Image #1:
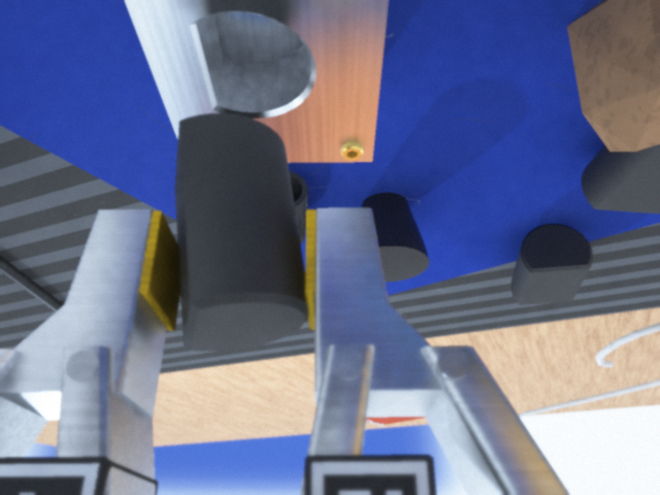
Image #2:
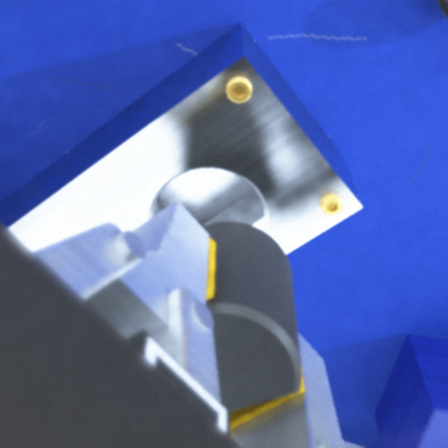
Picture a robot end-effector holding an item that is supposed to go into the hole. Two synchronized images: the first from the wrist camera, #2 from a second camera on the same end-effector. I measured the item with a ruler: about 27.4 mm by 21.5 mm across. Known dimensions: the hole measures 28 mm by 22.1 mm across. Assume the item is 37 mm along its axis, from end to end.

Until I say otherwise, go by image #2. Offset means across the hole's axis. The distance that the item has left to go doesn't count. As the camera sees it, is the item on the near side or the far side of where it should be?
the far side
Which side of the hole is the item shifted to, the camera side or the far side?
The far side, 2.1 mm.
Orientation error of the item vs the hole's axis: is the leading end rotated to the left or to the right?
Right
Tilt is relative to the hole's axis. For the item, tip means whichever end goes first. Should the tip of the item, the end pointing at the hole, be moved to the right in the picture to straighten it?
No
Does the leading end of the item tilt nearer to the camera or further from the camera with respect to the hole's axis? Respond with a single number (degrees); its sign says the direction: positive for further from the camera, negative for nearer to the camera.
9
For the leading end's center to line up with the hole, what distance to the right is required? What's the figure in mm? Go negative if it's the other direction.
-5.1
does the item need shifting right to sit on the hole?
no
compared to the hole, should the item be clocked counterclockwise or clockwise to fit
counterclockwise
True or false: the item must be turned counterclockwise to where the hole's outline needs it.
True
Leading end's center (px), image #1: [216, 153]
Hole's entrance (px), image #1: [245, 70]
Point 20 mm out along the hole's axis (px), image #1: [238, 146]
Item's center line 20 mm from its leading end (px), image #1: [225, 243]
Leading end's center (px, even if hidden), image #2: [230, 275]
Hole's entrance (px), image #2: [208, 220]
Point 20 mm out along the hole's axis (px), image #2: [207, 268]
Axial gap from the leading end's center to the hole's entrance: 19.6 mm
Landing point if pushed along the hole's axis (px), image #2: [229, 227]
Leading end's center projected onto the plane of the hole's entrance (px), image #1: [224, 80]
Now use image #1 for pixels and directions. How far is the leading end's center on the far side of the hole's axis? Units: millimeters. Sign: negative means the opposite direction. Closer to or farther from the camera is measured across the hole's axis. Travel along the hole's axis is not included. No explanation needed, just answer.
3.8
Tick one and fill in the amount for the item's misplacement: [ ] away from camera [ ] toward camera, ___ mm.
Away from camera, 3.8 mm
